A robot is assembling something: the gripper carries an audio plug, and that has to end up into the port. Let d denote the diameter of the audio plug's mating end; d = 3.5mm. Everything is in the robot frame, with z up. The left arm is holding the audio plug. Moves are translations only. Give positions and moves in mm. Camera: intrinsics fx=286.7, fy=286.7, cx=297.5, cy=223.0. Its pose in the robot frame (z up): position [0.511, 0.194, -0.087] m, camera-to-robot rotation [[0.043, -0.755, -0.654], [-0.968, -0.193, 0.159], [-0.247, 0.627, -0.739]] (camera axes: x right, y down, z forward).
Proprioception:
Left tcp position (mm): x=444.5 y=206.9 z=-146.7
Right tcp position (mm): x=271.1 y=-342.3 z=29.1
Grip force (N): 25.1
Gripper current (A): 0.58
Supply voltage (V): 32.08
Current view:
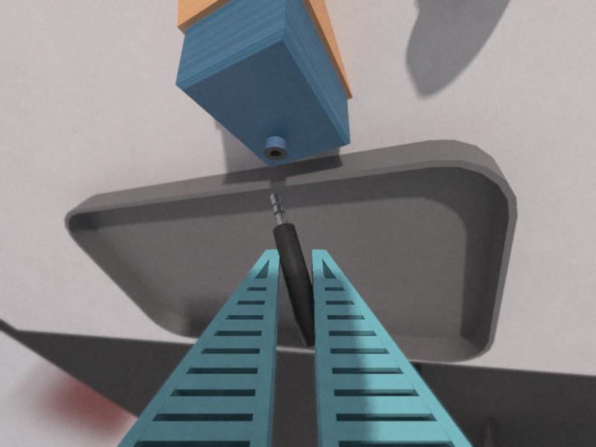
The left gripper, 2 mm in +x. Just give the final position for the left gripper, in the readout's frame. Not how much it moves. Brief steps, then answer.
Now at x=444.5 y=206.9 z=-146.7
Move by x=2.0 y=0.0 z=0.0
x: 444.5 + 2.0 = 446.5
y: 206.9 + 0.0 = 206.9
z: -146.7 + 0.0 = -146.7
Answer: x=446.5 y=206.9 z=-146.7
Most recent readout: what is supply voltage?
32.08 V
